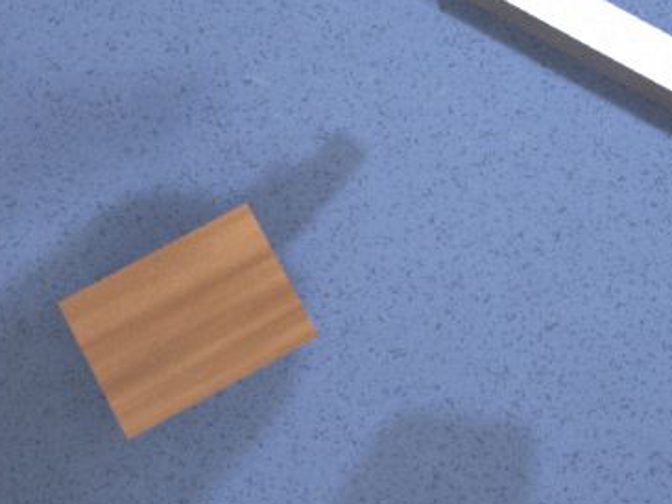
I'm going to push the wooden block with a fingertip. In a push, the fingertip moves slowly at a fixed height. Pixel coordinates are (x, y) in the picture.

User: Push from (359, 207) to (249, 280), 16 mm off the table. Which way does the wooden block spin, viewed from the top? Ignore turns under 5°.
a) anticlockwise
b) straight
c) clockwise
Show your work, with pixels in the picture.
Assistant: In the picture, it goes mostly left.
The center of mass is at (190, 317).
The push's line passes through the center of mass.
Pushing left, through the center of mass, slides it with almost no turn.
Answer: b
